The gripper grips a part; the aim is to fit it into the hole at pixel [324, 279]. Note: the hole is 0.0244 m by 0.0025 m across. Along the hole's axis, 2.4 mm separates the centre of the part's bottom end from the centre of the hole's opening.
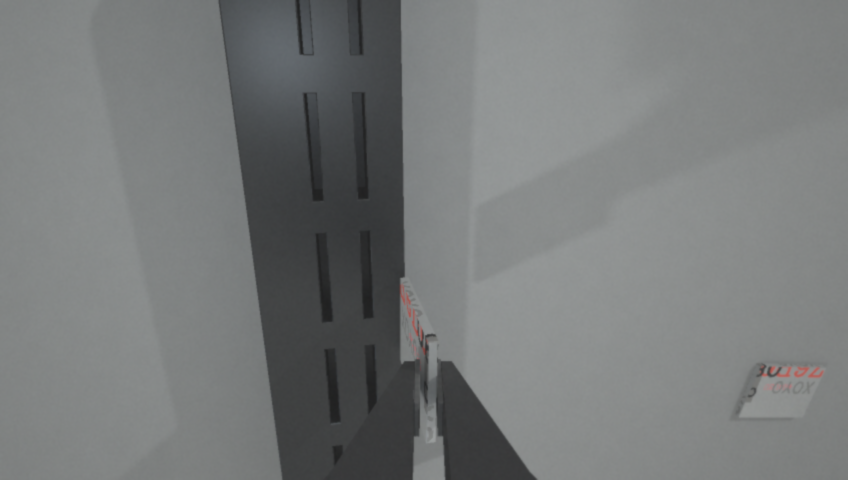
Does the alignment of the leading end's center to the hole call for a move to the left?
Yes

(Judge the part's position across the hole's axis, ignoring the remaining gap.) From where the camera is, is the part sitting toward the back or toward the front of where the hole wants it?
back

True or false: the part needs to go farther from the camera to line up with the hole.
False

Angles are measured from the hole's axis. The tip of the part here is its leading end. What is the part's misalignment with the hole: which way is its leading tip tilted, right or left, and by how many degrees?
Left, 2 degrees

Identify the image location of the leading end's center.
[404, 319]

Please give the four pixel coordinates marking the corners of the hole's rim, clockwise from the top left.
[315, 234], [326, 233], [332, 322], [322, 323]

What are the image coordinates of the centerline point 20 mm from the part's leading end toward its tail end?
[419, 361]

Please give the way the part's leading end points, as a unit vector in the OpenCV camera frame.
[-0.21, -0.31, 0.93]

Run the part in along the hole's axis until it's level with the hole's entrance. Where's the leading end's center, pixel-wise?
[403, 315]

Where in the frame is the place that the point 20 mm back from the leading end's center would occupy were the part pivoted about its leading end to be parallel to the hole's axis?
[416, 363]
